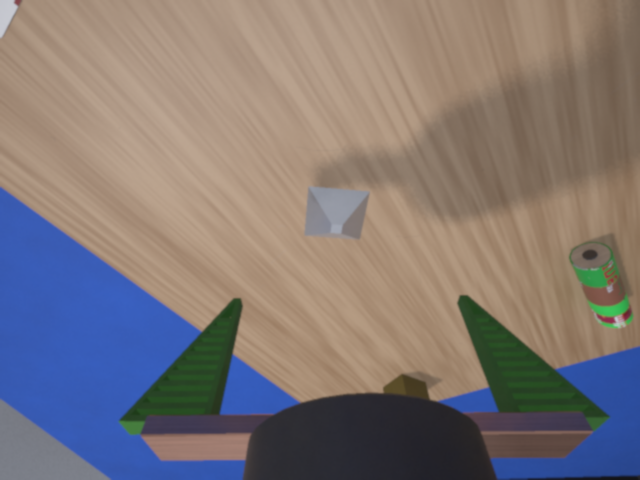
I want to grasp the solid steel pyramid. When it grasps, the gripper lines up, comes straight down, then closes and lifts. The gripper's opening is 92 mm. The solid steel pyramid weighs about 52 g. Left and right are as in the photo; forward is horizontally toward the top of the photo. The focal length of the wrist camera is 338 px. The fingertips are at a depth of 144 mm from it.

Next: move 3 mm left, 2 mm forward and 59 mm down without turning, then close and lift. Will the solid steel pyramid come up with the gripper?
No.

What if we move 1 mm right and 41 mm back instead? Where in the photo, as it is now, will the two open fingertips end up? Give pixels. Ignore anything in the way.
[254, 356] and [438, 354]

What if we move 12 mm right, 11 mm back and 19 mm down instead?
[277, 287] and [465, 284]

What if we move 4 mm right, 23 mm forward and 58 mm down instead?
[263, 187] and [441, 183]

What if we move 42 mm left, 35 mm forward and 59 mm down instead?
[169, 165] and [353, 161]

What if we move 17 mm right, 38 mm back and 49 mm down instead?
[292, 282] and [444, 279]

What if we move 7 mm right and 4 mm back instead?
[259, 308] and [471, 305]

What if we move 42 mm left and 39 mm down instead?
[175, 243] and [352, 240]

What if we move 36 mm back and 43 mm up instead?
[235, 448] and [470, 446]
